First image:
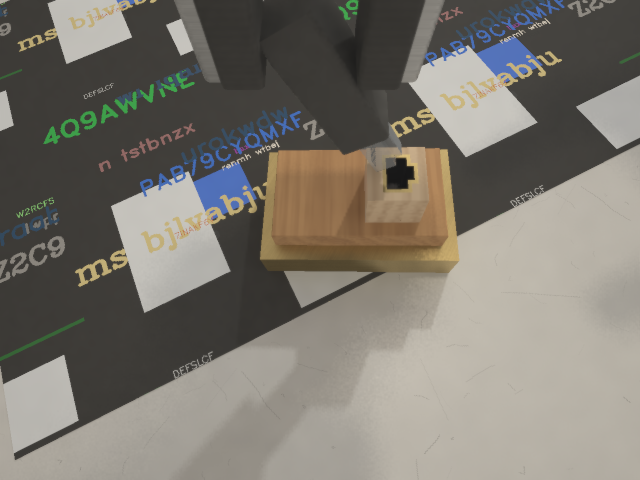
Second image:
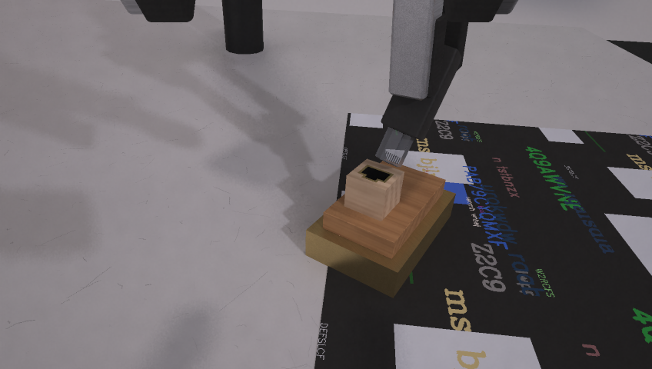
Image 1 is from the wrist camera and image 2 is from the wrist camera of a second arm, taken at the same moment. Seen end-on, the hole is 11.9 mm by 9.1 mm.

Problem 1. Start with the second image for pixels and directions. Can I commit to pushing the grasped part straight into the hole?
Not yet. Tilt the grasped part's rear end 17° left and 23° toward the camera, pivoting on its tip. Move the grasped part 4.8 mm left and 2.4 mm toward the camera. Then slide it straight in.
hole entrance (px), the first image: [396, 173]
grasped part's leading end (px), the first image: [385, 155]
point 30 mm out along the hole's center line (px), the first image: [410, 112]
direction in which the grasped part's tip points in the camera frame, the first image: [0.53, 0.43, 0.73]
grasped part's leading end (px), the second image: [387, 162]
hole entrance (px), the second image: [375, 173]
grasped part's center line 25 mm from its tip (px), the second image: [411, 111]
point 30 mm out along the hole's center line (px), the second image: [383, 113]
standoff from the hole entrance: 5.5 mm
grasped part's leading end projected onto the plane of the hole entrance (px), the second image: [386, 172]
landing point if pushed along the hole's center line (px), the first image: [383, 164]

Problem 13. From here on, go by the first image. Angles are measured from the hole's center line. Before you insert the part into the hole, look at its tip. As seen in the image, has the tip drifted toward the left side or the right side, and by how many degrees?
The right side, 29 degrees
